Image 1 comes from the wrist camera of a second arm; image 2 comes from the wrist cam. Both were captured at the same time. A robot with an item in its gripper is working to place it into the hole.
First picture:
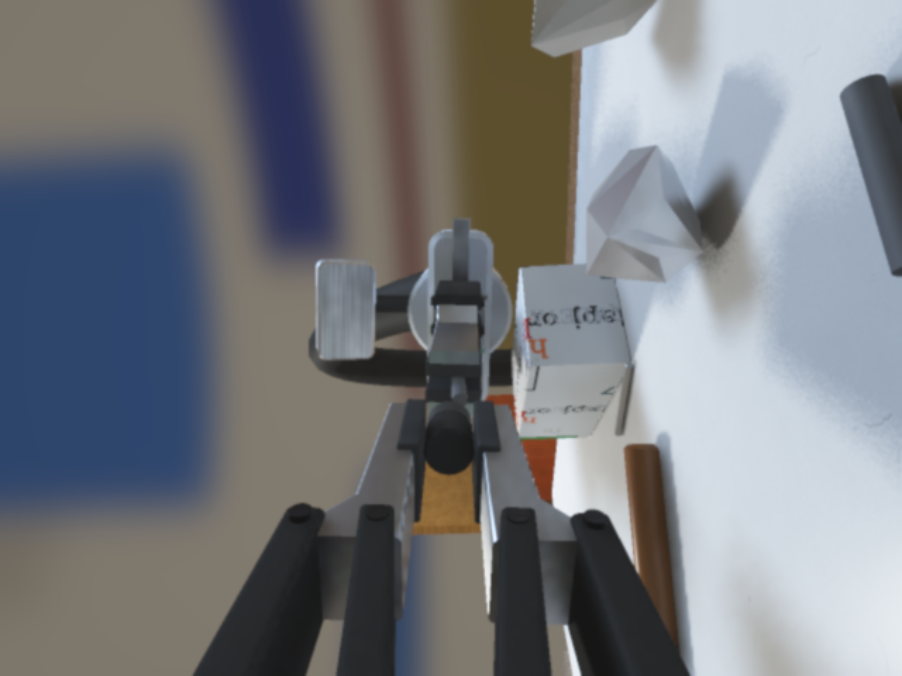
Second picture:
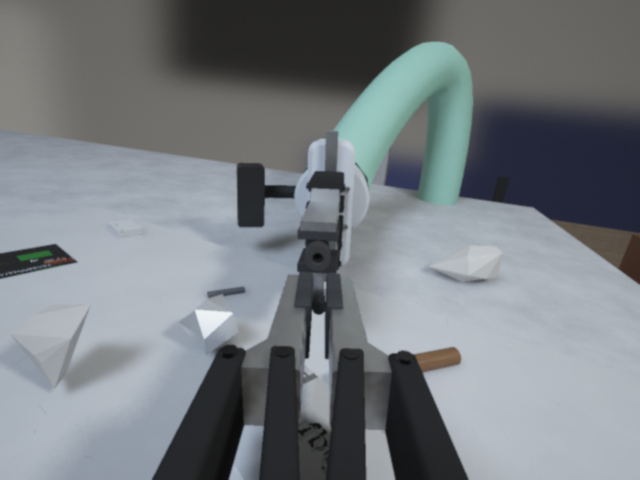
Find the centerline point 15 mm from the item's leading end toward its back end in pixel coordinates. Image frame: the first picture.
(458, 388)

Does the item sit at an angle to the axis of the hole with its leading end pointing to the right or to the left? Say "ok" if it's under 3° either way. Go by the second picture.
ok

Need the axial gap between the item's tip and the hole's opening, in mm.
21.8

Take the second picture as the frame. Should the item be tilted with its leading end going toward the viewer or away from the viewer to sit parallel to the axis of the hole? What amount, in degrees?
1° toward

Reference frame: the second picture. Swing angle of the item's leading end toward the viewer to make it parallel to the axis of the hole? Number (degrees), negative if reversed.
1

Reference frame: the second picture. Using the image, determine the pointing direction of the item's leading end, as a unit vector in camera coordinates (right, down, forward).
[-0.02, -0.29, 0.96]

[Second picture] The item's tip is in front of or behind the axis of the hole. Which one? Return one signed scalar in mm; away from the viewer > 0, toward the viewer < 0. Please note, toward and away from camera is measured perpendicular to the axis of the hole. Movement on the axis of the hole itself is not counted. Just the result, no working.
3.6

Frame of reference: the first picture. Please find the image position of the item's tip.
(459, 400)

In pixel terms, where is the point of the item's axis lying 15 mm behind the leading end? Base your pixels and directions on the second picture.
(318, 294)

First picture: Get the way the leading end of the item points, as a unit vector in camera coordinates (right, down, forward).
[0.01, 0.21, -0.98]

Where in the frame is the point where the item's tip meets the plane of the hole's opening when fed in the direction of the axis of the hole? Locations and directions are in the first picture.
(460, 422)

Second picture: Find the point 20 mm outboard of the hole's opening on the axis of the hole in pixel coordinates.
(318, 272)

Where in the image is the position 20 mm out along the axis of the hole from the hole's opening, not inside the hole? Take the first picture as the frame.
(449, 402)

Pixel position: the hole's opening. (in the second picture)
(317, 258)

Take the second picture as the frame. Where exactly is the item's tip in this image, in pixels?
(318, 281)

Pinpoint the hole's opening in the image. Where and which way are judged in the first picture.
(449, 422)

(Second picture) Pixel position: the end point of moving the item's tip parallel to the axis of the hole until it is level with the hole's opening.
(317, 264)

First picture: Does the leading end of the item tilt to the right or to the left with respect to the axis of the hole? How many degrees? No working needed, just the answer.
1° right
